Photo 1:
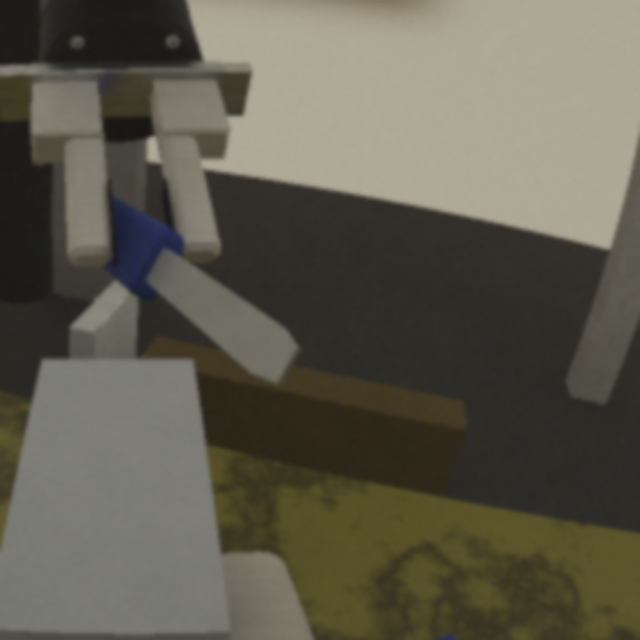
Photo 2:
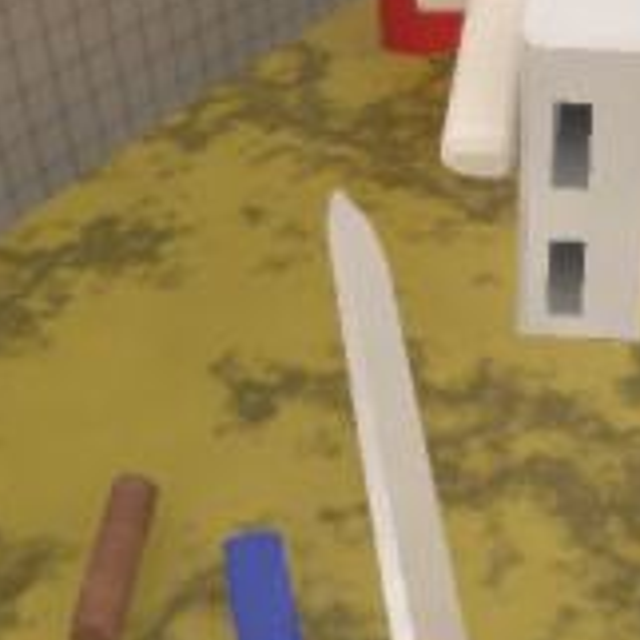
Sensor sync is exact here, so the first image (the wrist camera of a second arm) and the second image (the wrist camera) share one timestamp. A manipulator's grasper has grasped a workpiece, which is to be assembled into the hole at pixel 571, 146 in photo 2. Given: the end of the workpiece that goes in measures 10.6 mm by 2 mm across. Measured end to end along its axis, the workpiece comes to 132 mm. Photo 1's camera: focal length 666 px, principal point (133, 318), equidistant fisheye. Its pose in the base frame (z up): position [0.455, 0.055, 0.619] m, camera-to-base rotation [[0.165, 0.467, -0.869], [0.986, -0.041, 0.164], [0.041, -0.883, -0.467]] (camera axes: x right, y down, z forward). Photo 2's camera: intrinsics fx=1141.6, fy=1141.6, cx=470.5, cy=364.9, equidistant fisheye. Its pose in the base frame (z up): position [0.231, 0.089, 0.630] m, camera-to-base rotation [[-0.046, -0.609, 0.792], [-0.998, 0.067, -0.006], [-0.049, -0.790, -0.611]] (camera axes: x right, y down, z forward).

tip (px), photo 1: (288, 366)
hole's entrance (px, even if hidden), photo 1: (137, 451)
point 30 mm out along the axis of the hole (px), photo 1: (136, 351)
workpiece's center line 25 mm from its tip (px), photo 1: (230, 321)
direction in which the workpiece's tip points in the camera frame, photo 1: [0.30, 0.32, -0.90]
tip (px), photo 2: (351, 208)
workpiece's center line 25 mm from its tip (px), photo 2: (374, 340)
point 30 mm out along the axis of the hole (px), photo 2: (560, 258)
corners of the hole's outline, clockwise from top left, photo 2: (553, 101), (592, 103), (588, 190), (550, 187)
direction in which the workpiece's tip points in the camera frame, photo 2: [-0.18, -0.70, 0.69]
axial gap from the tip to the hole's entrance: 22 mm
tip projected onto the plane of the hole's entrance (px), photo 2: (382, 131)
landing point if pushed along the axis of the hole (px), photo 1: (316, 442)
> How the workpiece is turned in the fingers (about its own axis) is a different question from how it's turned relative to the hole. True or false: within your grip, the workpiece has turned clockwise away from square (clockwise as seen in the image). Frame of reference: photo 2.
False
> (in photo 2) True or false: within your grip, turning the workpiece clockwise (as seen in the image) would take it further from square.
False
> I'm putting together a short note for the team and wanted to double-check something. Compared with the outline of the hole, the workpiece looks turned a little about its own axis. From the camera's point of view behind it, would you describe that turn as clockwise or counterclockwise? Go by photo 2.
Counterclockwise
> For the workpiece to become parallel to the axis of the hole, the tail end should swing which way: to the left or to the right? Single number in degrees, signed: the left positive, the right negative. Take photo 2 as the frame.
+19
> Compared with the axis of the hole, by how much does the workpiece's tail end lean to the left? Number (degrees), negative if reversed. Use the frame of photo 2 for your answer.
-19
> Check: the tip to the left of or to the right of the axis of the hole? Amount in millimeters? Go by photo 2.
27 mm left
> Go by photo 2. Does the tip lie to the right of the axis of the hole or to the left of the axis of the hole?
left
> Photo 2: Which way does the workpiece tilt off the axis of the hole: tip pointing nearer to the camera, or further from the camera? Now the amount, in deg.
3 degrees nearer
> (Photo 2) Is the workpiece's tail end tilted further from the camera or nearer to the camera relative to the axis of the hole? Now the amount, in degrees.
3 degrees further
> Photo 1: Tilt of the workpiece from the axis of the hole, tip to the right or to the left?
right
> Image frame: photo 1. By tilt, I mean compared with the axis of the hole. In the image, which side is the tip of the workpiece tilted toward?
Right
